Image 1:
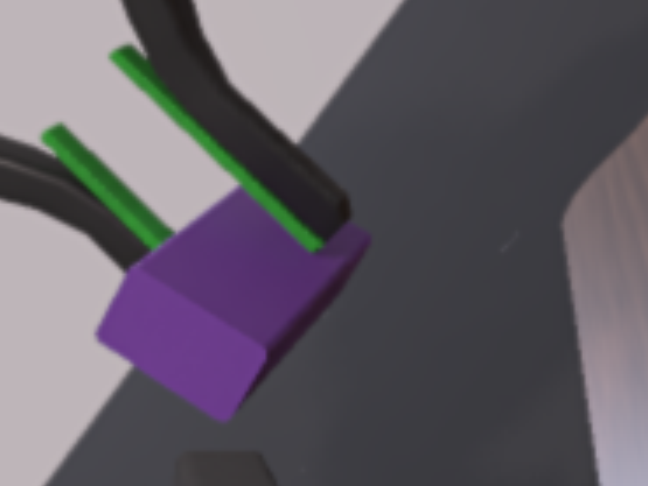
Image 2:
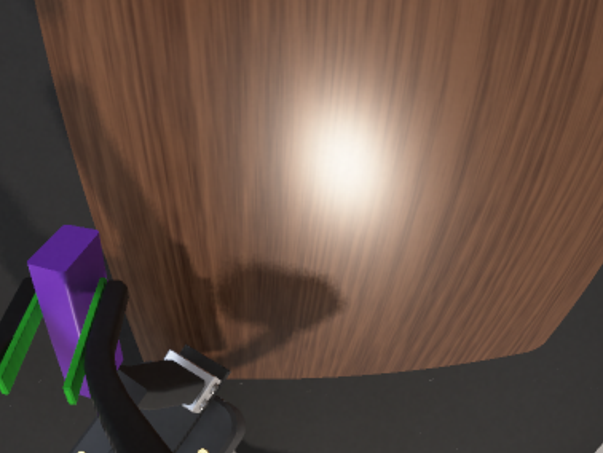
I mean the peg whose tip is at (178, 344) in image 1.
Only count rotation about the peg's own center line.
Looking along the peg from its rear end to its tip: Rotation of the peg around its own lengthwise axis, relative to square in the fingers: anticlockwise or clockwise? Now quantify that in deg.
Clockwise, 14°

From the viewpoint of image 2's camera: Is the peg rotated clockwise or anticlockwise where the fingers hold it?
Clockwise

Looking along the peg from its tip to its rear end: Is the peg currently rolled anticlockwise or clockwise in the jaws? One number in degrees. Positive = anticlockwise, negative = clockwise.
+14

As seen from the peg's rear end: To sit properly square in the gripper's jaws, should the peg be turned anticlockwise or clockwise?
Anticlockwise
